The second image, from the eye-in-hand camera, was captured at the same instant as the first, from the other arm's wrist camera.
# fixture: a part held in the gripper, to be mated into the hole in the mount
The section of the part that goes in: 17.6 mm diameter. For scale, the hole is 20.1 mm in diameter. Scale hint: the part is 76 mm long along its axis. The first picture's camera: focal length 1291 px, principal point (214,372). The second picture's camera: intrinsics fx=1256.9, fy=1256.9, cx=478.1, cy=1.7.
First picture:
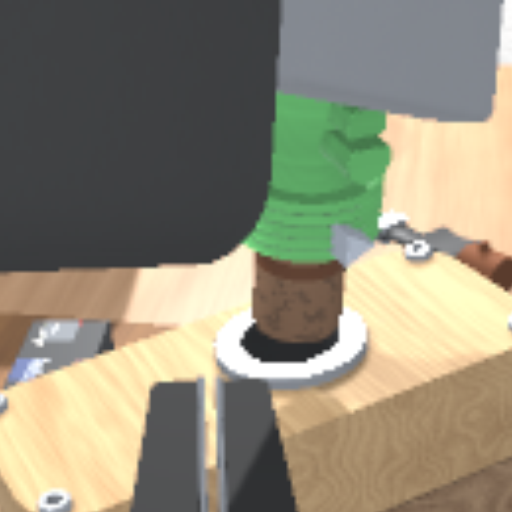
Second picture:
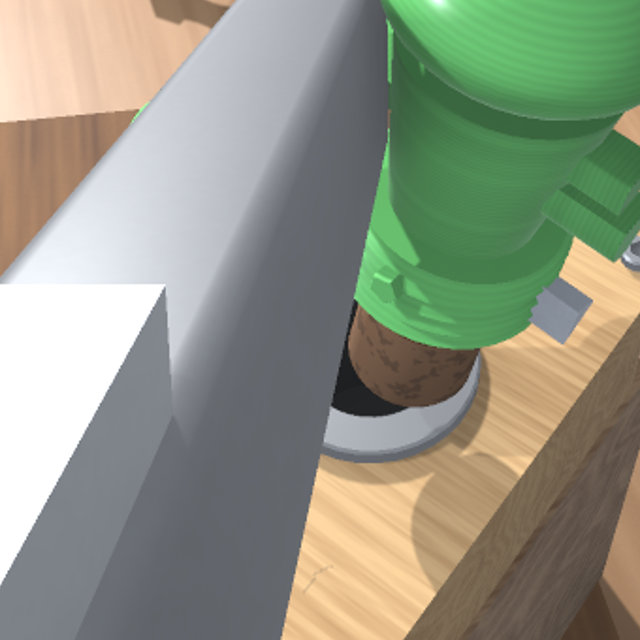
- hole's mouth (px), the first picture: (290,337)
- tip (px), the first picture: (296,318)
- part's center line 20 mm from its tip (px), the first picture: (302,231)
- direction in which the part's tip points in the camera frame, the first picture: [-0.02, 0.79, 0.61]
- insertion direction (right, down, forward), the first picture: [0.13, 0.84, 0.53]
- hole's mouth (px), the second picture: (372,354)
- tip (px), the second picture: (409,353)
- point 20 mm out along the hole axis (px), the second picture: (373,267)
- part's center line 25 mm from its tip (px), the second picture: (449,240)
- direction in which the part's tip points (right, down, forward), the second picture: [-0.23, 0.75, 0.62]
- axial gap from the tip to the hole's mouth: 9 mm
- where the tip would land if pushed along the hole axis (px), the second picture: (408,390)
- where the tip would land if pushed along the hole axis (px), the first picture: (300,356)
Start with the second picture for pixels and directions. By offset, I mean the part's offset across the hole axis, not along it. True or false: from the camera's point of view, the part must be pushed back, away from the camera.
True
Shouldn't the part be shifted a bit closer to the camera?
No
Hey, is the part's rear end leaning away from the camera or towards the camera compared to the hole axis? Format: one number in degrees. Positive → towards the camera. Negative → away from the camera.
1
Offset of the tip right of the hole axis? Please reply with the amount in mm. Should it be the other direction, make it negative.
5
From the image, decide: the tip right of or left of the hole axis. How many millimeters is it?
5 mm right
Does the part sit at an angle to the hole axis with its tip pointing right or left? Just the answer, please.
left
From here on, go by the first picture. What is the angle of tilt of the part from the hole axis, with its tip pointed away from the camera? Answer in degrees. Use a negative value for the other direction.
6
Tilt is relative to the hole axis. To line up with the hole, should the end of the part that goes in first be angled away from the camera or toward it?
toward
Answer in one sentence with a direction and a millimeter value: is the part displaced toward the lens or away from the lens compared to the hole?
It is displaced 8 mm toward the lens.
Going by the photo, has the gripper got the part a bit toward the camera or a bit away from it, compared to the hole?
A bit toward the camera, 8 mm.
